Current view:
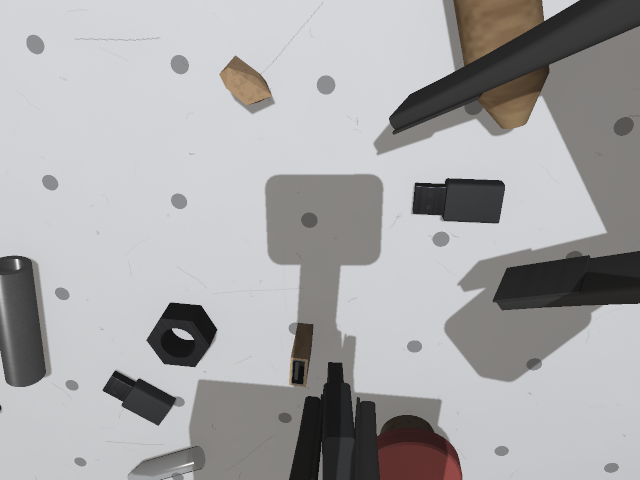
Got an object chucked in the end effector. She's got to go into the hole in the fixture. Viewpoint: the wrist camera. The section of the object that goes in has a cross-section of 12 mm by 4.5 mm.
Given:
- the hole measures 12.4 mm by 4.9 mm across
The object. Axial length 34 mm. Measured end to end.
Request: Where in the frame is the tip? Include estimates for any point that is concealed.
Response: [334, 377]
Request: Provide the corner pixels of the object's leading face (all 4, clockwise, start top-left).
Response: [328, 361], [342, 361], [340, 392], [326, 392]
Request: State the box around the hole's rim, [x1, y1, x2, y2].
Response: [291, 360, 304, 384]
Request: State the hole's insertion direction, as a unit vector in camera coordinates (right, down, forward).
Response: [0.08, -0.43, 0.90]
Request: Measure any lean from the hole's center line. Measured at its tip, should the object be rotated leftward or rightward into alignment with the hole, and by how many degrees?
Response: Rightward, 5°
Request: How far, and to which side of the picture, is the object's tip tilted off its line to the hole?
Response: 5° to the left
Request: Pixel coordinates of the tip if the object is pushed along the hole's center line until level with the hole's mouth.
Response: [340, 299]
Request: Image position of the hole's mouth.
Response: [298, 372]
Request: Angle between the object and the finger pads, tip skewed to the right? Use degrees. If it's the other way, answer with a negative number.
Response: -5
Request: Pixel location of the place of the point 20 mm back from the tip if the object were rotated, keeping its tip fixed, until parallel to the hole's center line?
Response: [330, 424]
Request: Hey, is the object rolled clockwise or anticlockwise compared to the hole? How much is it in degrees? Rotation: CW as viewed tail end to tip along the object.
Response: 2 degrees anticlockwise
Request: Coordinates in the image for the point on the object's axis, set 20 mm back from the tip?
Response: [336, 422]
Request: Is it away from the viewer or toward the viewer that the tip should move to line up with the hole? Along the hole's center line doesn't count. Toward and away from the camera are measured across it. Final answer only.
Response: Away
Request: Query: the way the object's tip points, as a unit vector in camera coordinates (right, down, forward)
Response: [-0.01, -0.40, 0.92]
